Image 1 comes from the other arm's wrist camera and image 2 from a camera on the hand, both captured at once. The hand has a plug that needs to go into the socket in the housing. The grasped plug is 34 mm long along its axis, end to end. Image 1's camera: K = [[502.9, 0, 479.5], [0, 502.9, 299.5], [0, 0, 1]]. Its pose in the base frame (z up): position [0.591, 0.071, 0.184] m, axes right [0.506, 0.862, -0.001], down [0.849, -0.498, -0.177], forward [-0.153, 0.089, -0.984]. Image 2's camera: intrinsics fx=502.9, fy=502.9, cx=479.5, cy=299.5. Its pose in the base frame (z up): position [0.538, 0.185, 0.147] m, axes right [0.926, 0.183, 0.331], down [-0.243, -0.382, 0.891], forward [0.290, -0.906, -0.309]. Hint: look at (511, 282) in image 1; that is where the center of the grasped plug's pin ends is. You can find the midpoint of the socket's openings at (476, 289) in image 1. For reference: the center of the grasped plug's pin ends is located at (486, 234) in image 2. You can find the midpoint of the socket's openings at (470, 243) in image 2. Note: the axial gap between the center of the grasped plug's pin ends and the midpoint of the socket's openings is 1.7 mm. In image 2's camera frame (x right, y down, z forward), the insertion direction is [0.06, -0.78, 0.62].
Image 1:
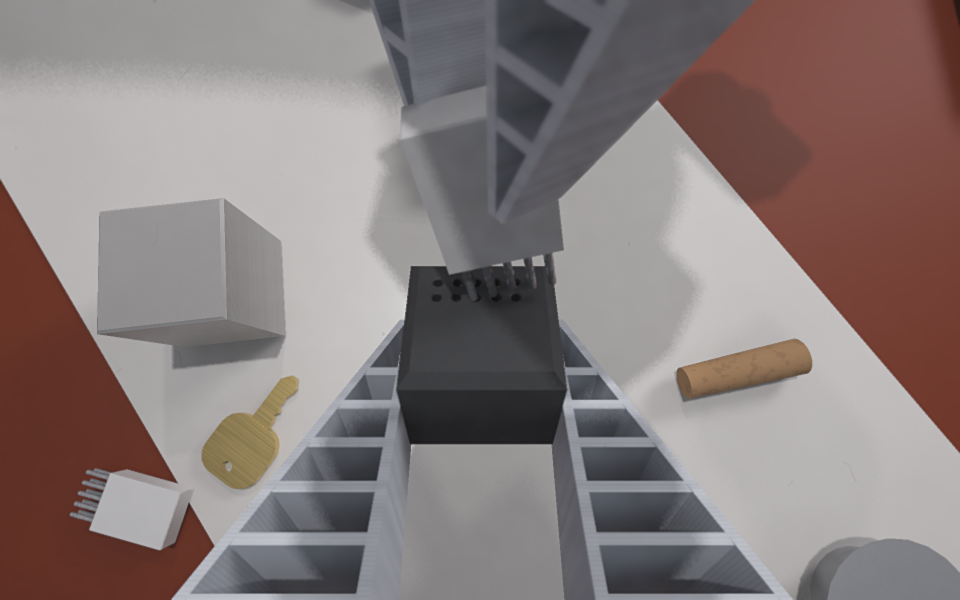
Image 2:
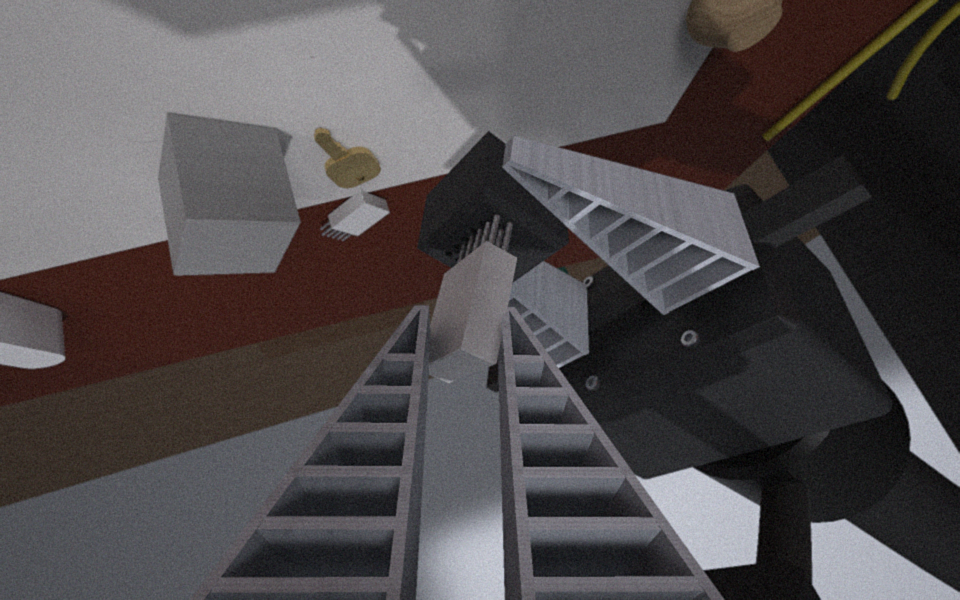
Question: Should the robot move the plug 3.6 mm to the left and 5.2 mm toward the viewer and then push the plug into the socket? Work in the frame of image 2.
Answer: No. That move goes the wrong way. Swing the plug's tail end 7.5° to the right and 8.9° toward the viewer, pivoting on its leading end. Roll it 5.3° clockwise, as seen from its tail end. Shift the plug 3.6 mm to the left and 5.2 mm away from the viewer. Then push it straight in.

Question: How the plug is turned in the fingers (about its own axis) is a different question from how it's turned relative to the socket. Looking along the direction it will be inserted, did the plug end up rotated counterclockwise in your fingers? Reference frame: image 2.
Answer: No

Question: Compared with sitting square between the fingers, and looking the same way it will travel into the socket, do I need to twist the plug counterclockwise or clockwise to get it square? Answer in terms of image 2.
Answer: counterclockwise
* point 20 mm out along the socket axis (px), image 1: (475, 201)
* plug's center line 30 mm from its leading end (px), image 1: (476, 132)
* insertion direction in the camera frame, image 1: [0.00, 0.64, 0.77]
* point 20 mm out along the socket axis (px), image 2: (464, 308)
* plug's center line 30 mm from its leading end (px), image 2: (459, 349)
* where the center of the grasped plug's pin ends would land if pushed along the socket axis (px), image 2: (487, 228)
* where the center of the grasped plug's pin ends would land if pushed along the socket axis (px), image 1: (511, 289)
